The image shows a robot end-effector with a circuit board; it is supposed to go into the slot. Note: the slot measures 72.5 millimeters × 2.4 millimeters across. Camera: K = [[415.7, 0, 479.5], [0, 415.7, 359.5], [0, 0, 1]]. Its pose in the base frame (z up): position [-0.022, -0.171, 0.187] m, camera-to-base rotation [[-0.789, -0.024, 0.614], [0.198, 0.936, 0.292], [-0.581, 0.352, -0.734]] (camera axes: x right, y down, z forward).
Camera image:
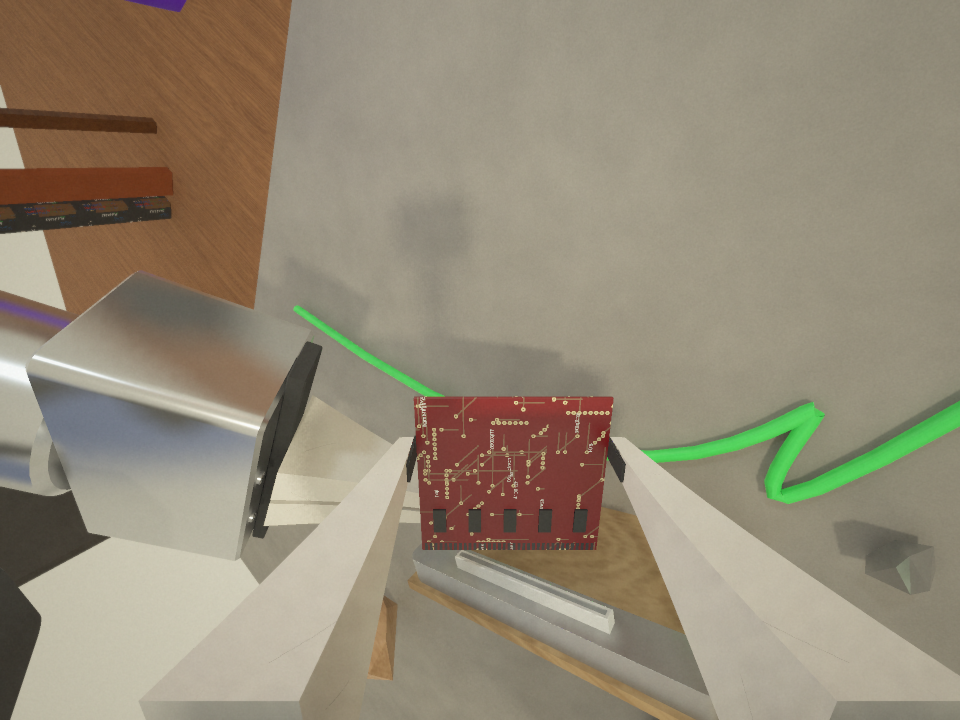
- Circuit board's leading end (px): (509, 549)
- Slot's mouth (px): (524, 579)
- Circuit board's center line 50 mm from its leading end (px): (512, 443)
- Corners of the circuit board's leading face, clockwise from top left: (426, 547), (591, 547), (592, 550), (425, 550)
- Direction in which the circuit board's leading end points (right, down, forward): [0.00, 0.94, 0.33]
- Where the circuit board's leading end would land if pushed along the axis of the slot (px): (516, 584)
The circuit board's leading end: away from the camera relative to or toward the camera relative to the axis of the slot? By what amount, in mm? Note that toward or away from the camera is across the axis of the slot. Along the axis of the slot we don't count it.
Toward, 1.5 mm
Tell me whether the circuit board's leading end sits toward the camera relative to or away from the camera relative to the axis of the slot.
Toward
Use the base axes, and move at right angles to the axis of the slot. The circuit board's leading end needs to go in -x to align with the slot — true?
Yes
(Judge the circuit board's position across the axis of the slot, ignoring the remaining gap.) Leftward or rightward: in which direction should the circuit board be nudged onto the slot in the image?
Rightward
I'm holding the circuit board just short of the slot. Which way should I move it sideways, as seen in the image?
Right.
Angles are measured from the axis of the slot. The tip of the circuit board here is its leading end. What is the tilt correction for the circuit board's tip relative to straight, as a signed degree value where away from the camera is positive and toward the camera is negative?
-3°
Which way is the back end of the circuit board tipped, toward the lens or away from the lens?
Toward the lens
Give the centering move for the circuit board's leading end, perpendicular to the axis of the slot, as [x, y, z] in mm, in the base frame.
[-1.7, 0.0, -3.5]
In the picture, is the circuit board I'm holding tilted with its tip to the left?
Yes
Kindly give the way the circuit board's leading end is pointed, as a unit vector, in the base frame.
[0.18, 0.98, 0.09]
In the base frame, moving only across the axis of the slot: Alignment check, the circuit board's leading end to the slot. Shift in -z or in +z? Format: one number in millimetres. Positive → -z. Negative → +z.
3.5
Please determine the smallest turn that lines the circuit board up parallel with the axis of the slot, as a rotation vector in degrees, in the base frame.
[-5, 0, 10]
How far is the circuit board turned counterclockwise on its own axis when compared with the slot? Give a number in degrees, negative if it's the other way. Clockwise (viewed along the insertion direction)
36
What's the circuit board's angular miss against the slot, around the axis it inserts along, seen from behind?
36 degrees counterclockwise
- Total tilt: 12 deg
